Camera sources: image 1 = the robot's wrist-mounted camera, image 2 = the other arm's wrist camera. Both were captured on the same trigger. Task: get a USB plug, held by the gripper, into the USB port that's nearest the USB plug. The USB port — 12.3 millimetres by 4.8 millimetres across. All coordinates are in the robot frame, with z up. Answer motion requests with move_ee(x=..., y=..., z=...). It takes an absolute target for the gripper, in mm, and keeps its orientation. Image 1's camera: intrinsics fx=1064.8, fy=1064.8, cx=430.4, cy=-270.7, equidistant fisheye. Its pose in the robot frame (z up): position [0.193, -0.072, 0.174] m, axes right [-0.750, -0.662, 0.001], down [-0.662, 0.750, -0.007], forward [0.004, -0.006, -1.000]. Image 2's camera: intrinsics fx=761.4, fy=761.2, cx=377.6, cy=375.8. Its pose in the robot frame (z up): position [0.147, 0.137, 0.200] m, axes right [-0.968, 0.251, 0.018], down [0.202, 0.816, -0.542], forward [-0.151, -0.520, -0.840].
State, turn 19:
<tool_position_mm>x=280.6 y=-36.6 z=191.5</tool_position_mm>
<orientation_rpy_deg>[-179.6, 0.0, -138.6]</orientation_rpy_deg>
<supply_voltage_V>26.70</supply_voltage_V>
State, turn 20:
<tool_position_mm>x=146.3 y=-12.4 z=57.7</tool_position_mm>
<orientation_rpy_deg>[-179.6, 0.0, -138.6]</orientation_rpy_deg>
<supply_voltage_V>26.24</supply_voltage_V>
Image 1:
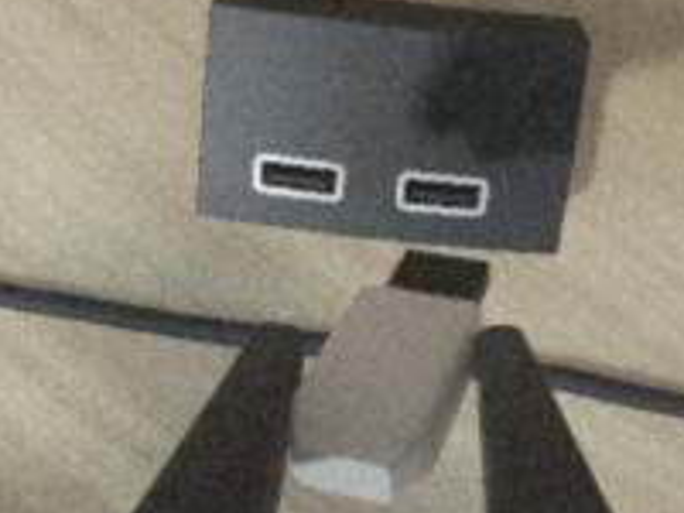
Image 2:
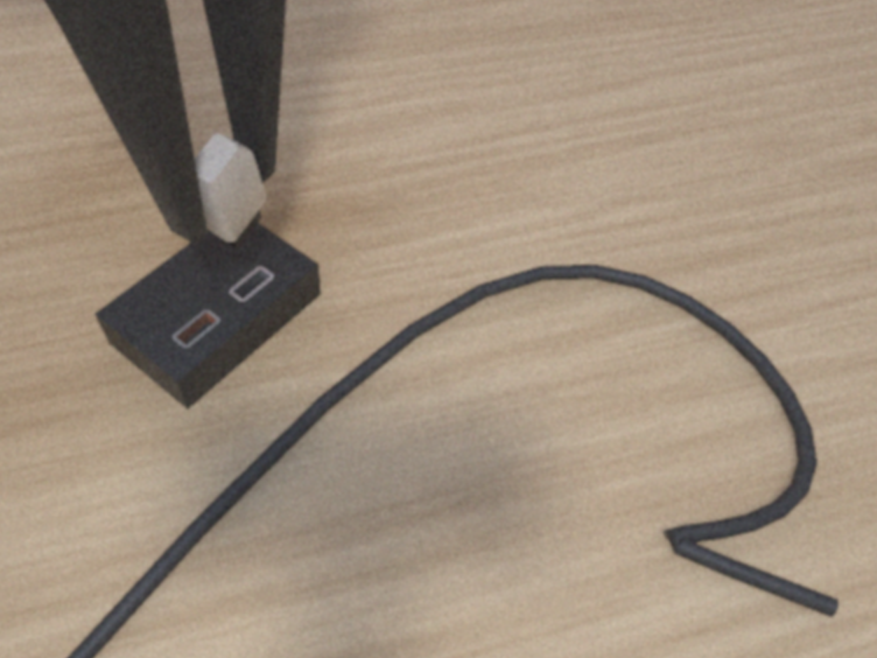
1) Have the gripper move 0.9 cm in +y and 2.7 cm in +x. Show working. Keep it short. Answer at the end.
Now at x=146.3 y=-12.4 z=57.7
Move by x=27.0 y=9.0 z=0.0
x: 146.3 + 27.0 = 173.3
y: -12.4 + 9.0 = -3.4
z: 57.7 + 0.0 = 57.7
Final answer: move_ee(x=173.3, y=-3.4, z=57.7)

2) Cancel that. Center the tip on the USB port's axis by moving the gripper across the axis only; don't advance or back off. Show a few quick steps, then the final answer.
Now at x=146.3 y=-12.4 z=57.7
Move by x=0.7 y=0.1 z=0.0
x: 146.3 + 0.7 = 147.0
y: -12.4 + 0.1 = -12.3
z: 57.7 + 0.0 = 57.7
Final answer: move_ee(x=147.0, y=-12.3, z=57.7)
